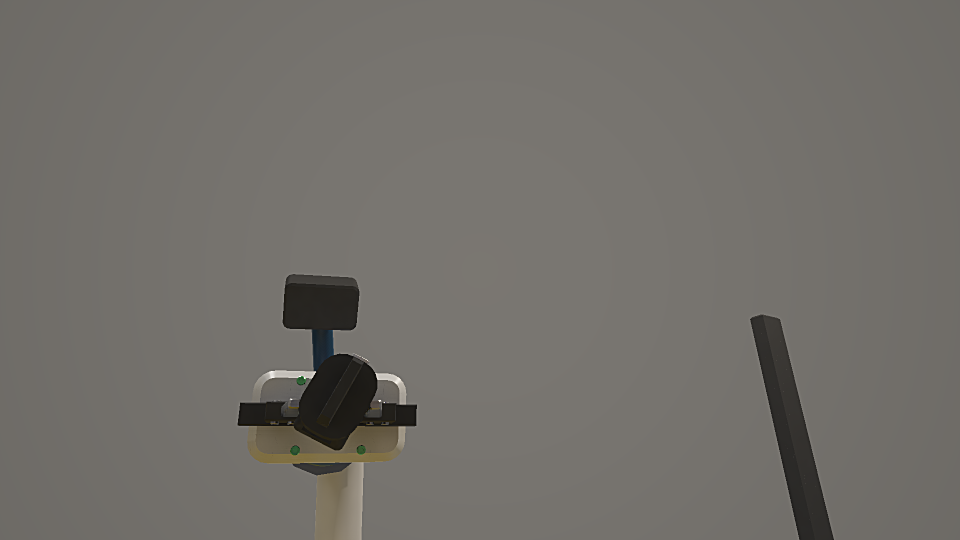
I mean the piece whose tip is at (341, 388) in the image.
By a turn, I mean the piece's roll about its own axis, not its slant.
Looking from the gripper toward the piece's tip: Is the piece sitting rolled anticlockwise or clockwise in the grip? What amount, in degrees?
26.7 deg anticlockwise
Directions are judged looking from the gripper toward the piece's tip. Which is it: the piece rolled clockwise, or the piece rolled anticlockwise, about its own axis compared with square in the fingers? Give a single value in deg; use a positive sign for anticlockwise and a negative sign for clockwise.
26.7
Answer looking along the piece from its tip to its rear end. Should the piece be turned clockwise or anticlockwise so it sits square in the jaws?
anticlockwise
